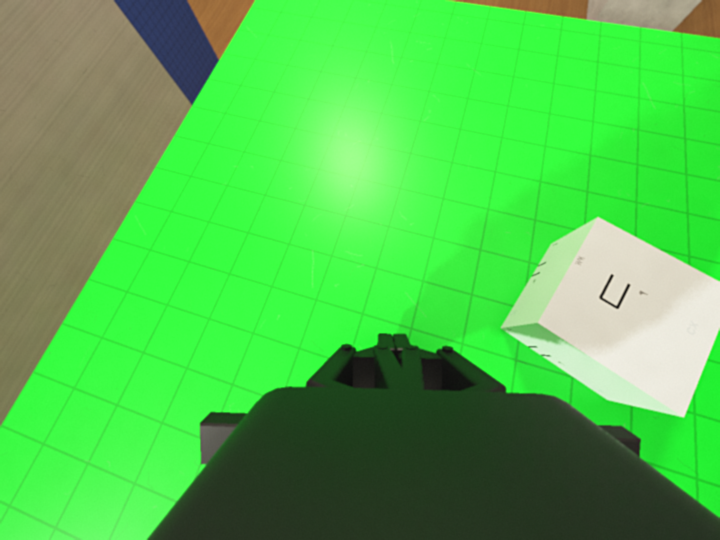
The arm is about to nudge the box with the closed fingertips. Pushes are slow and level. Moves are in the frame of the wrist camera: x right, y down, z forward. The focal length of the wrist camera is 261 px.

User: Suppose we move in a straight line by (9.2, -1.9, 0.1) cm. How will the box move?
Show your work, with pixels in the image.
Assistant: The push goes from (391, 354) to (569, 317).
In the image, it goes mostly right.
The center of mass is at (602, 311). Projected to the push's height, it's at (585, 314).
The push's line passes through the center of mass.
Pushing right, through the center of mass, slides it with almost no turn.
Answer: It slides along with almost no turn.

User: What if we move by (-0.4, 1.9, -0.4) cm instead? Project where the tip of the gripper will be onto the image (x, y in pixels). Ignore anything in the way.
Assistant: (385, 394)

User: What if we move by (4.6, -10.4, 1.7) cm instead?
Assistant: (467, 165)

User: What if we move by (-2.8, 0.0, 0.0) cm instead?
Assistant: (336, 354)

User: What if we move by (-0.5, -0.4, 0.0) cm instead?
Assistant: (381, 346)

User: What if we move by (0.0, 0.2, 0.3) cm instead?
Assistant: (391, 356)
